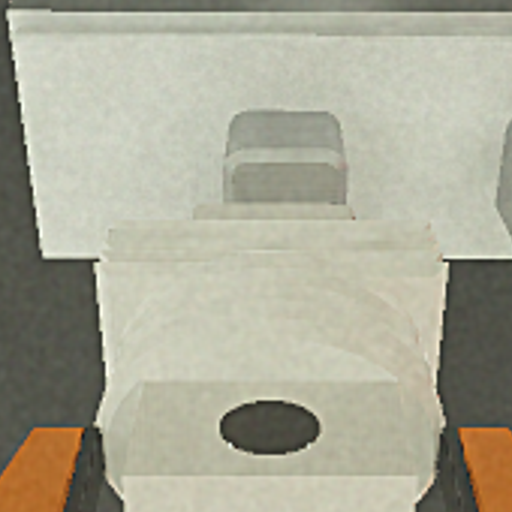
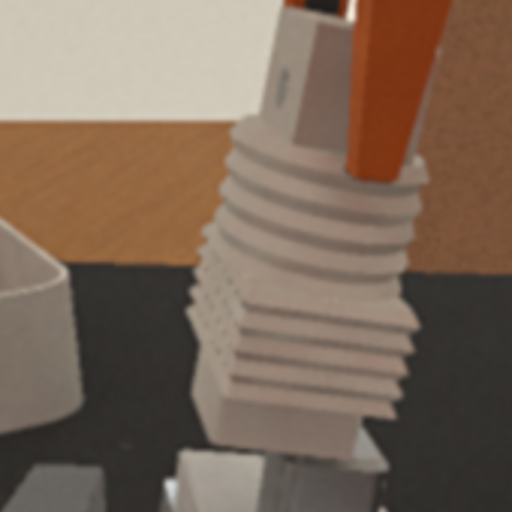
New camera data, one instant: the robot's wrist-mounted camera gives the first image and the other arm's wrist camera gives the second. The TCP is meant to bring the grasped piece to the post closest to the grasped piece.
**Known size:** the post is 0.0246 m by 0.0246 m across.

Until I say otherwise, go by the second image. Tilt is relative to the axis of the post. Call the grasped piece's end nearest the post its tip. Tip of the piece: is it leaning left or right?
Left.
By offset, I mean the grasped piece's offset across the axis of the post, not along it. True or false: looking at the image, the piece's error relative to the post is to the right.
False
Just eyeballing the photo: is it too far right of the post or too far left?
It's too far left.
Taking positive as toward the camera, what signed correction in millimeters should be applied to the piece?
-1.3 mm
